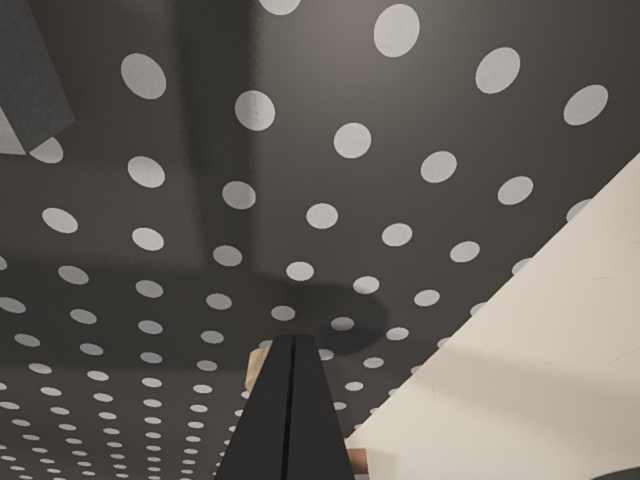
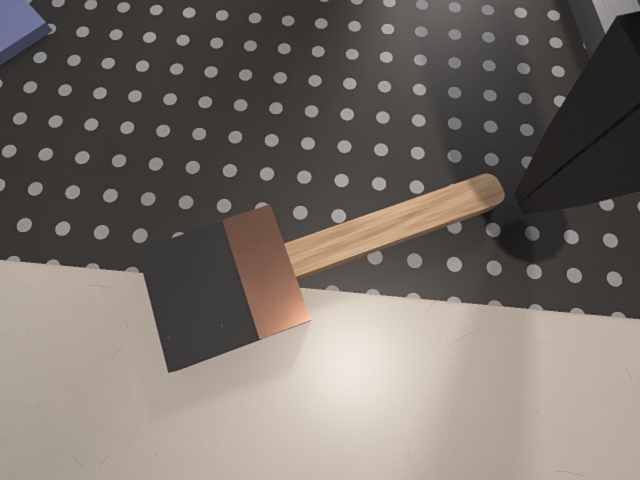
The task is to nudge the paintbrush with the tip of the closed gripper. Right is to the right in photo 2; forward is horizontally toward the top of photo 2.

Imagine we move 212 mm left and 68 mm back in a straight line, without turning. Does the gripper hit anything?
Yes
